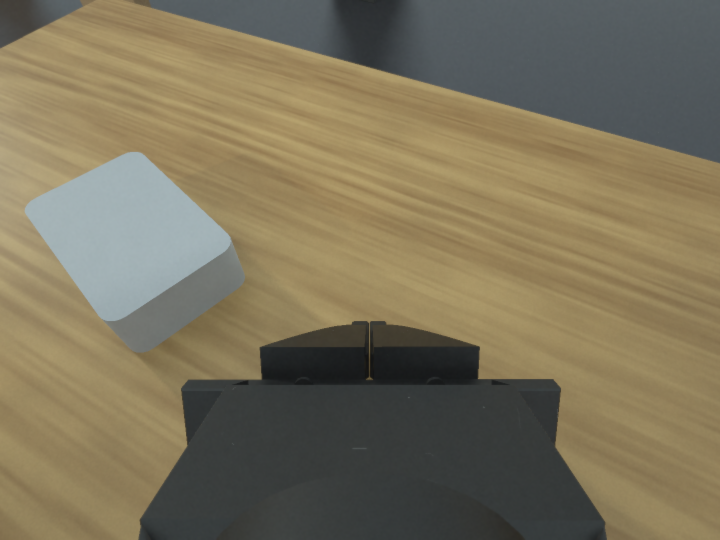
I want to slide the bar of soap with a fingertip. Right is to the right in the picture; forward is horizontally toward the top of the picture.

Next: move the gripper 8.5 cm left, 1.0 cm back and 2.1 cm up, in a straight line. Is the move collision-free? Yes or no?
Yes
